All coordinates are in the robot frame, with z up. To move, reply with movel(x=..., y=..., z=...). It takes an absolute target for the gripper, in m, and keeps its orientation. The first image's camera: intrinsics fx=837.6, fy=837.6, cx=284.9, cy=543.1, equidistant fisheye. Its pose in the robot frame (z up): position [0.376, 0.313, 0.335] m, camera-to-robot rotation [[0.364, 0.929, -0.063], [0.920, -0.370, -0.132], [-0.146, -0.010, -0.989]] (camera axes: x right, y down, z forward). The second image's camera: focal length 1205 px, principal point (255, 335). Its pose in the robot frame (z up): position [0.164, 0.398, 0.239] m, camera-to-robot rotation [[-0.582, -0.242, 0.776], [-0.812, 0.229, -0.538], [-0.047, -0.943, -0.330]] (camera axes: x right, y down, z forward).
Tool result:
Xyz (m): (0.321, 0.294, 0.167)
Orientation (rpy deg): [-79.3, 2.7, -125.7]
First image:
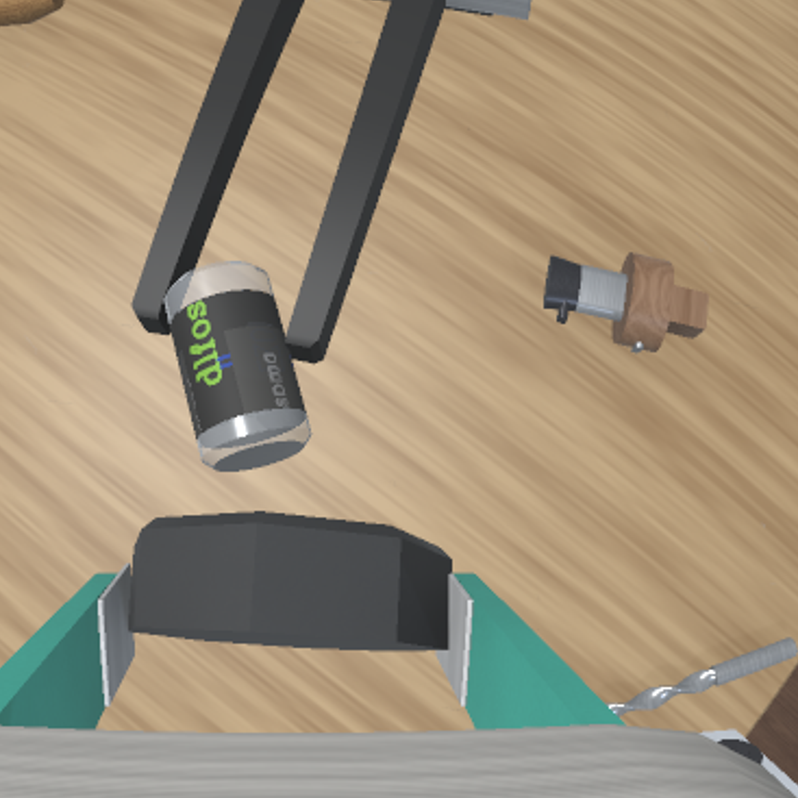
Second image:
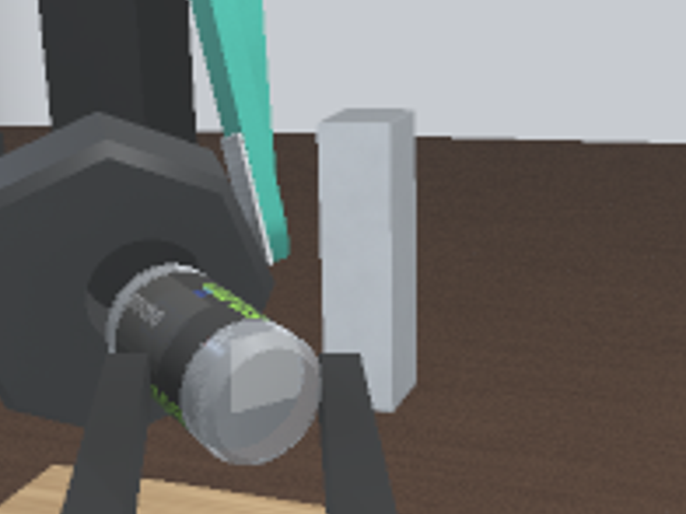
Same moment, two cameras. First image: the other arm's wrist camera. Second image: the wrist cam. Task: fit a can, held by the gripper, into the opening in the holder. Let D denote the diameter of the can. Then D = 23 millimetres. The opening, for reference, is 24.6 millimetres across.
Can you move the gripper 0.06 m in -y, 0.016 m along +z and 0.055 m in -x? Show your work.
Now at (0.321, 0.294, 0.167)
Move by (-0.055, -0.060, 0.016)
x: 0.321 - 0.055 = 0.266
y: 0.294 - 0.060 = 0.234
z: 0.167 + 0.016 = 0.183
So: movel(x=0.266, y=0.234, z=0.183)
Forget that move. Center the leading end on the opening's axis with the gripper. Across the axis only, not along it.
movel(x=0.321, y=0.294, z=0.164)
